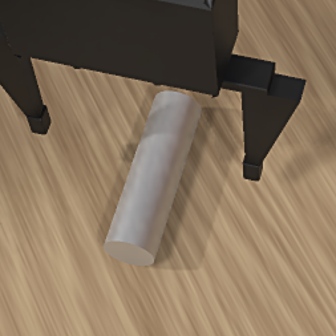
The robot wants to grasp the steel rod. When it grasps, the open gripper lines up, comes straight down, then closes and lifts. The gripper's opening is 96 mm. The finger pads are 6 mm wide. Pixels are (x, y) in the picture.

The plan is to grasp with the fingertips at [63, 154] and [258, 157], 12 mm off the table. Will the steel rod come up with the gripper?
Yes.
